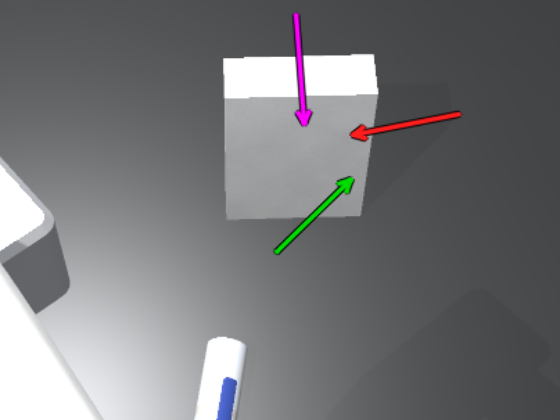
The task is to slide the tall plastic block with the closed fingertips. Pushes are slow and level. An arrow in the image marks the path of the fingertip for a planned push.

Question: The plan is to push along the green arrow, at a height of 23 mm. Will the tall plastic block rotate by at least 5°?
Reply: Yes.
